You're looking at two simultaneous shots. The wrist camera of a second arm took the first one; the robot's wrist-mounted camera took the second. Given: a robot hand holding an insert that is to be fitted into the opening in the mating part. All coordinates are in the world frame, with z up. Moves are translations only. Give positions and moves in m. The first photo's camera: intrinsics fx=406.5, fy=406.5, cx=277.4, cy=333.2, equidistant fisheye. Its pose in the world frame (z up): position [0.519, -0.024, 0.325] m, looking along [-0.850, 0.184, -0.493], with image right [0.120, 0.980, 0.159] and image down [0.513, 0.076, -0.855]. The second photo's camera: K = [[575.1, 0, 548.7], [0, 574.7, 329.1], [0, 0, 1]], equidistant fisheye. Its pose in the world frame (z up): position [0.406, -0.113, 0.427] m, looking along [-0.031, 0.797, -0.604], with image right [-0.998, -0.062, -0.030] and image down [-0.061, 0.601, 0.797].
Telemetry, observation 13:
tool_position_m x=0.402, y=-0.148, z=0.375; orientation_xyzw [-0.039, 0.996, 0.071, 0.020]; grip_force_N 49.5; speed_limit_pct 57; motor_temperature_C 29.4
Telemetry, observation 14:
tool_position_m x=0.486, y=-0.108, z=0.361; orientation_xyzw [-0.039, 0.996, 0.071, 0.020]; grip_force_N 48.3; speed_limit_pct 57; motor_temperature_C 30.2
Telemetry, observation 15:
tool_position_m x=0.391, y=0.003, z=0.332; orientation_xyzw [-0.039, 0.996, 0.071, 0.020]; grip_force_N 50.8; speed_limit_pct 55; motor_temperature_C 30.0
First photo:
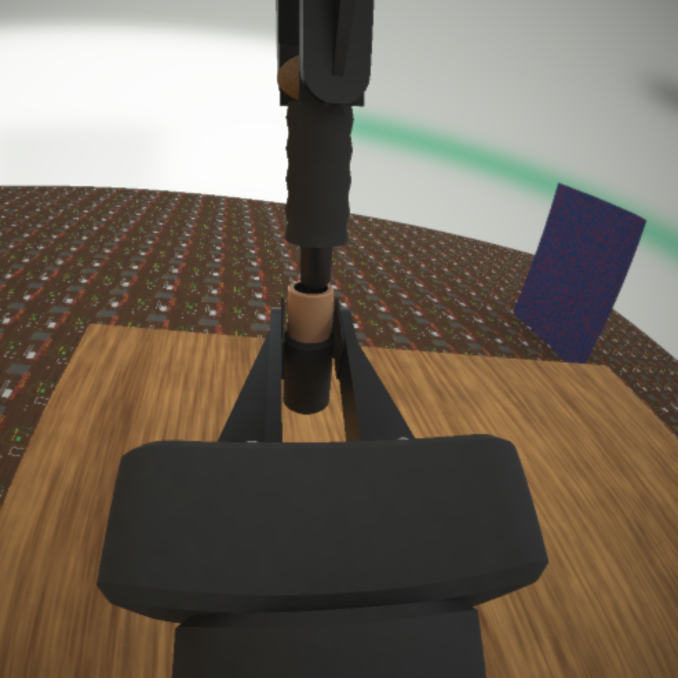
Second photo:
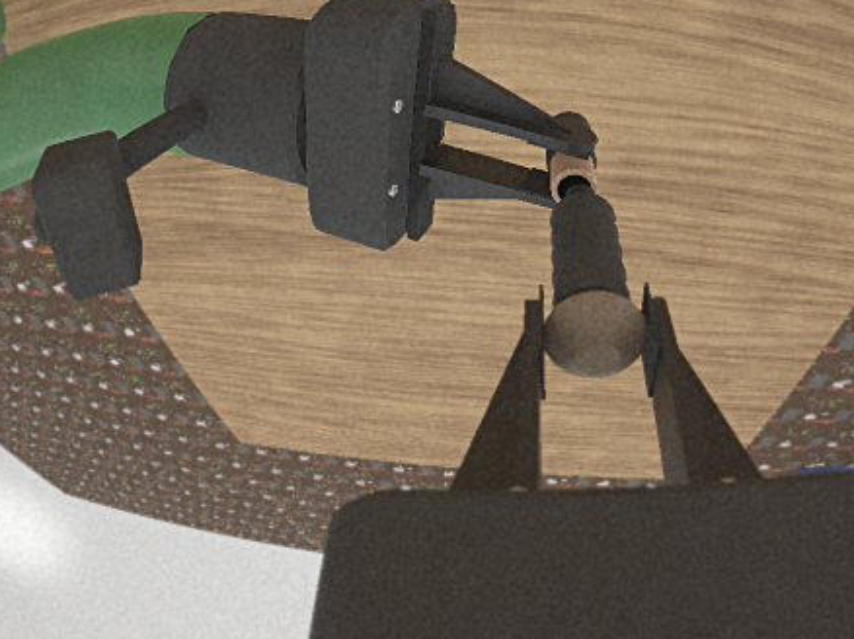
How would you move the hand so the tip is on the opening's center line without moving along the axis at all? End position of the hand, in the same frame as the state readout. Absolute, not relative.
x=0.393, y=0.001, z=0.332
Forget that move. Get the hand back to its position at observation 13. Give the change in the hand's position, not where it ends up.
x=0.011, y=-0.151, z=0.043
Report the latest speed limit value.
55%
